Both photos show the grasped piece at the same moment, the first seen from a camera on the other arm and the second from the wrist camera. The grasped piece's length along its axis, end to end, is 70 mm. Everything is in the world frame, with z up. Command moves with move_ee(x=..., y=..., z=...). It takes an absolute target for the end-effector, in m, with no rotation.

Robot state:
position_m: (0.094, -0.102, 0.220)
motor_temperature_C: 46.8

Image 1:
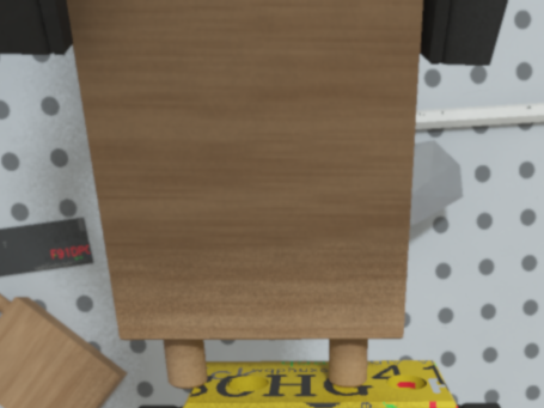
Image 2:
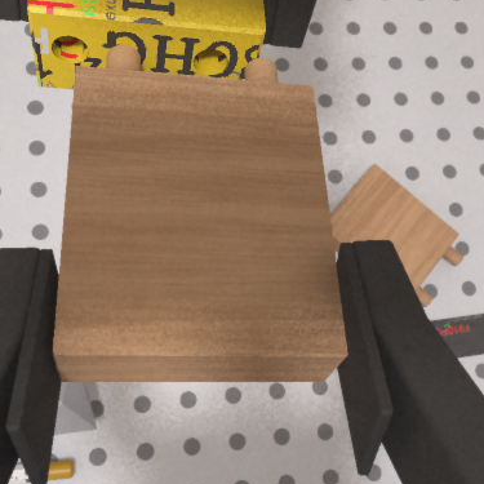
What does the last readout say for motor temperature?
46.8 C
